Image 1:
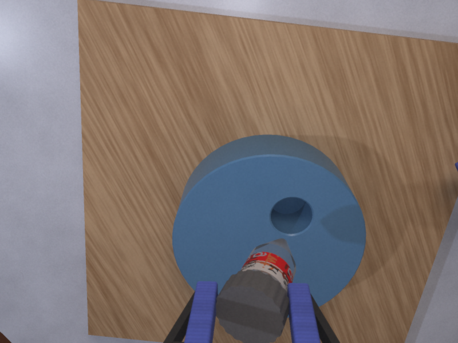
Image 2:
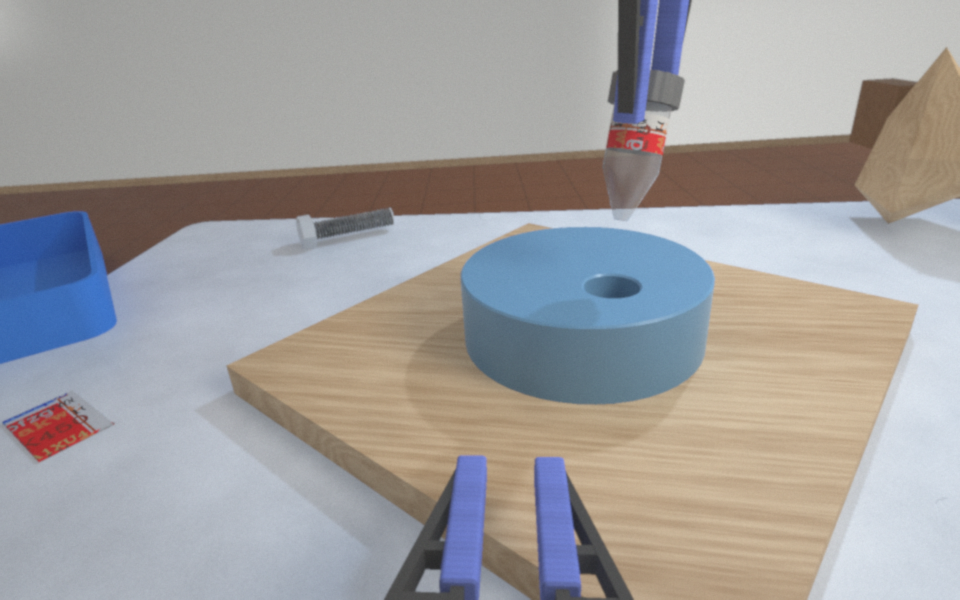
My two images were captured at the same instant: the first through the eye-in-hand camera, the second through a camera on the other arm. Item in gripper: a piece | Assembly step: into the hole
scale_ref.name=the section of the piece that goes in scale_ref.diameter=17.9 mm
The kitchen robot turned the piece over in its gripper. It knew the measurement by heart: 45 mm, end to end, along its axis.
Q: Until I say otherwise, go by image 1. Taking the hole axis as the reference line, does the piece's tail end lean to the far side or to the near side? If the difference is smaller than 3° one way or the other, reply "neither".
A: Near side
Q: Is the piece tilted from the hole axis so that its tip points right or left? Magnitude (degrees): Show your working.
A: Tip at (282, 243)
30 mm back along its center line: (261, 287)
If it were straight, that would be at (290, 292)
The difference has a component of 26.9 px left
At about 2.96 px/mm, that's 26.9 / 2.96 = 9.1 mm
Its tail end leans asin(9.1 / 30) = 18° that way, so its tip points right
=> 18° right
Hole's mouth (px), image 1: (291, 216)
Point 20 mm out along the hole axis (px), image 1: (297, 241)
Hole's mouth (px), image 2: (611, 285)
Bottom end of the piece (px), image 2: (620, 220)
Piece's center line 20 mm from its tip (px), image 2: (632, 158)
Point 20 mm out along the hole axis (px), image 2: (614, 229)
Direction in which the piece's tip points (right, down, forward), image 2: [-0.14, 0.97, 0.20]
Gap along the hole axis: 21.1 mm
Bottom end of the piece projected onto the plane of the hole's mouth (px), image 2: (617, 278)
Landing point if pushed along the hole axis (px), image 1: (277, 217)
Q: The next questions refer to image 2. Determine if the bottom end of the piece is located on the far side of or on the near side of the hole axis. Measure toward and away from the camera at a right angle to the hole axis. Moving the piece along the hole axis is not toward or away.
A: Far side
